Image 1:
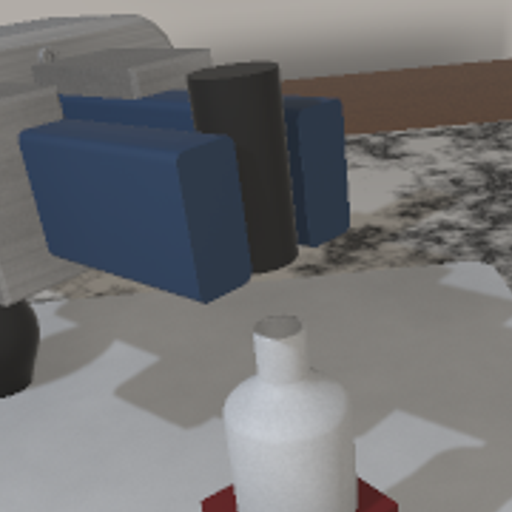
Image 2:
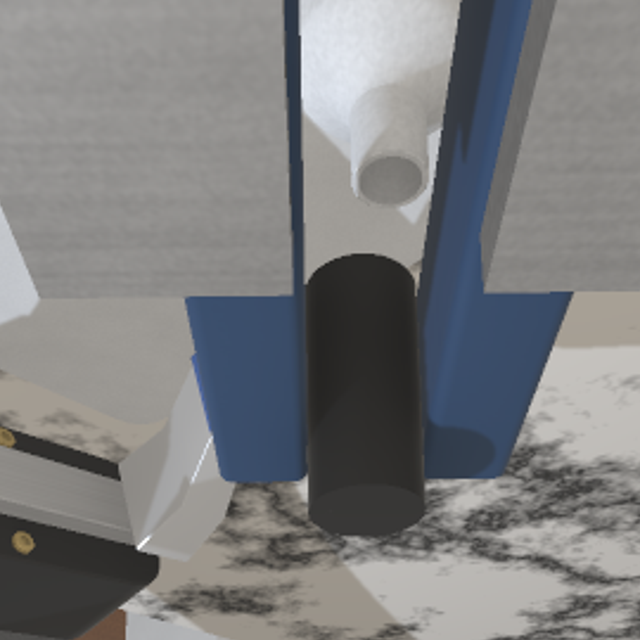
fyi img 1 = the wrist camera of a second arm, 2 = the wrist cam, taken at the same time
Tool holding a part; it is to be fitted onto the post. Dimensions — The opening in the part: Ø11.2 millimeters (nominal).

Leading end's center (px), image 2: (360, 291)

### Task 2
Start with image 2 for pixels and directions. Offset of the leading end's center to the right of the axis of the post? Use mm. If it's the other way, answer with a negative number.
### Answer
-4.5
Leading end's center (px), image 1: (257, 258)
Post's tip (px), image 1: (279, 326)
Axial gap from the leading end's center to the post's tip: 15.8 mm
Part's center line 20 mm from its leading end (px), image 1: (242, 144)
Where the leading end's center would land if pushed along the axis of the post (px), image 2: (357, 186)
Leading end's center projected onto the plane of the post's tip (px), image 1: (266, 337)
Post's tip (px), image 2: (390, 181)
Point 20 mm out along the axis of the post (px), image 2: (395, 315)
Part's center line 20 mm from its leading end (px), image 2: (364, 429)
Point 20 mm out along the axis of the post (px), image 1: (269, 227)
